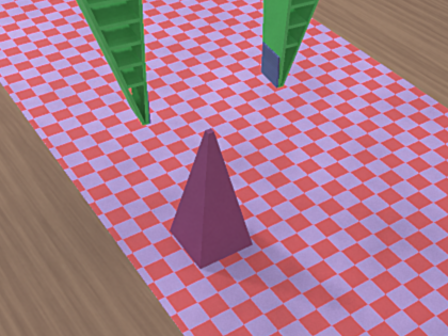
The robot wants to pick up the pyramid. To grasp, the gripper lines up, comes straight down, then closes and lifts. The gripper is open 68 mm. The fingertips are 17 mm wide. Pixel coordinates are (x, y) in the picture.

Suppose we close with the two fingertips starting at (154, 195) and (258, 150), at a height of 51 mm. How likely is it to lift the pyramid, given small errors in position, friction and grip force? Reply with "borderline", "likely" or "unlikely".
likely
